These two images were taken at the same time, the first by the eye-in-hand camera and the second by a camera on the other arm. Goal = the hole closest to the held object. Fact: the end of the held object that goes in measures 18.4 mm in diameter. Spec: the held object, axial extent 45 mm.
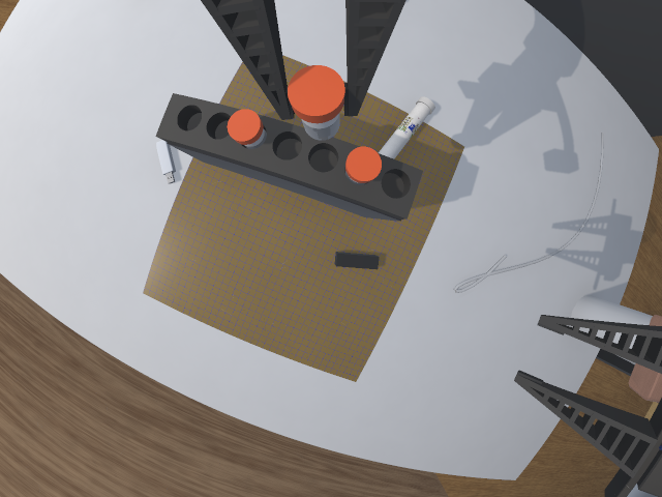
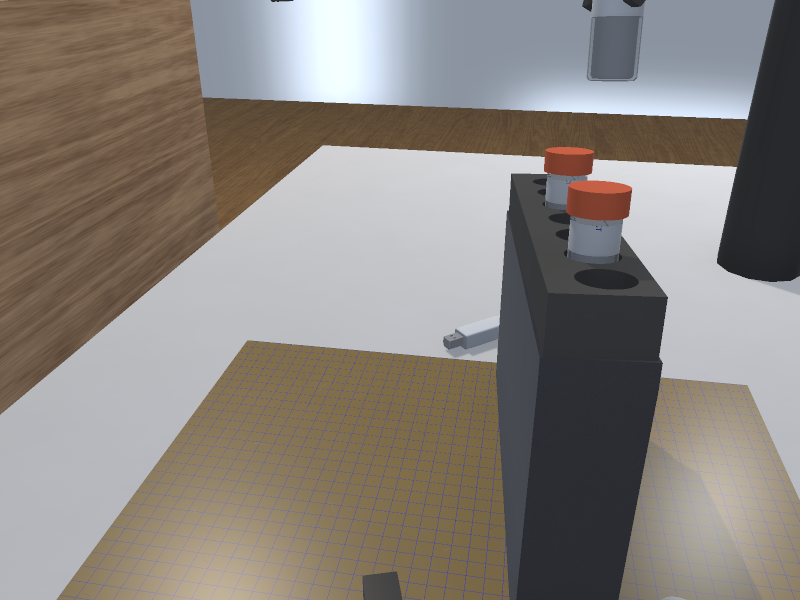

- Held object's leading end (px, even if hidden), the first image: (322, 123)
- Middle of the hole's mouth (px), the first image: (323, 157)
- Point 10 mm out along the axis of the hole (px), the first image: (323, 154)
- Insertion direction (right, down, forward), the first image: [-0.01, -0.08, 1.00]
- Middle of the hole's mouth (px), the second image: (581, 235)
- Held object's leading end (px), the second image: (611, 80)
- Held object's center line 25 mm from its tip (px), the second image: (617, 8)
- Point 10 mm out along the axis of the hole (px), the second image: (584, 211)
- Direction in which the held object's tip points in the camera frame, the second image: [0.00, 0.95, 0.32]
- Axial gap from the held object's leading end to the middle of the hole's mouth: 59.8 mm
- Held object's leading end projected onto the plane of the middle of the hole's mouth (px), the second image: (595, 234)
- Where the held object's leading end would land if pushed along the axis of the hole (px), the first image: (323, 149)

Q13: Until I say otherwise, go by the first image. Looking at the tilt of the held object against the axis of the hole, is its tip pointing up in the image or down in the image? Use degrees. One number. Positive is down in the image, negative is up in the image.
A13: 0

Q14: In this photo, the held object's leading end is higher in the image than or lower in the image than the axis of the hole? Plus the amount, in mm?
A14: Higher, 5.9 mm
